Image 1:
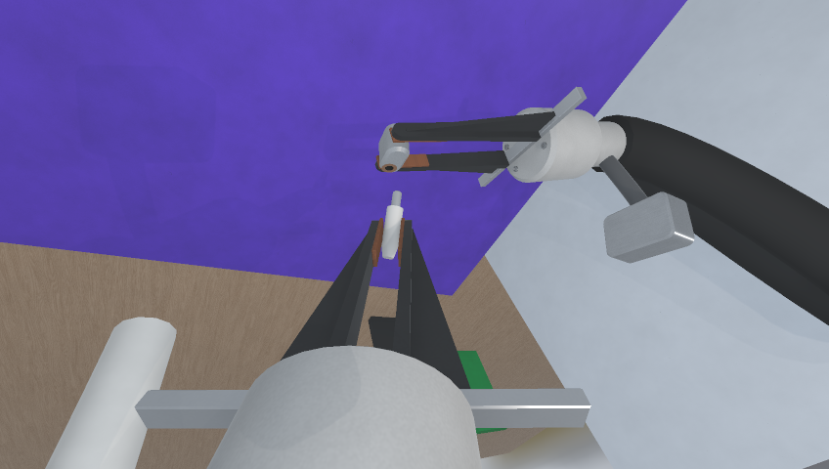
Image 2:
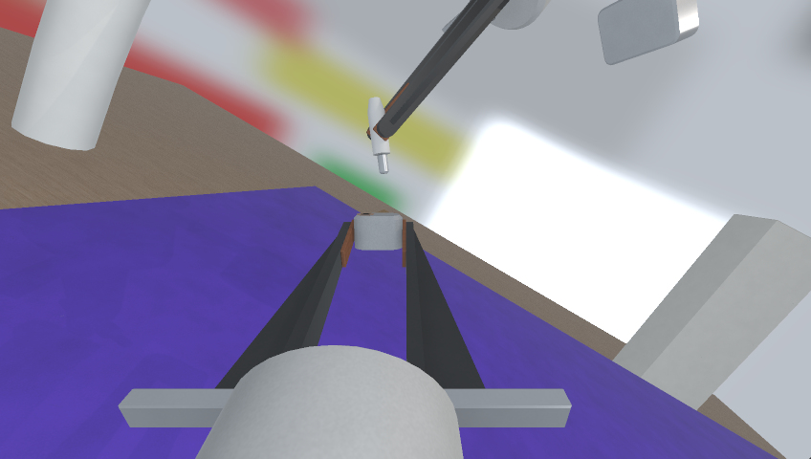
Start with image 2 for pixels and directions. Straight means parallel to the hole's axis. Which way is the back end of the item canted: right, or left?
It's canted left.

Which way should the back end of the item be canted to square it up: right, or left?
It should be canted right.

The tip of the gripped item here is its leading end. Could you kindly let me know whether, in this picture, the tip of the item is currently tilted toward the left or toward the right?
The tip is tilted toward the right.

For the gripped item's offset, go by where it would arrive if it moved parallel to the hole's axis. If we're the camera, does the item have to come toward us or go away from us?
away from us

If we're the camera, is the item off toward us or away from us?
toward us

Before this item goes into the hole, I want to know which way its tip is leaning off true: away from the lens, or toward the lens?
Toward the lens

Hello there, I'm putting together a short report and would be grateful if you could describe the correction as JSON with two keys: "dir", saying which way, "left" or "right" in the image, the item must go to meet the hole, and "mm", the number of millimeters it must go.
{"dir": "left", "mm": 11.3}
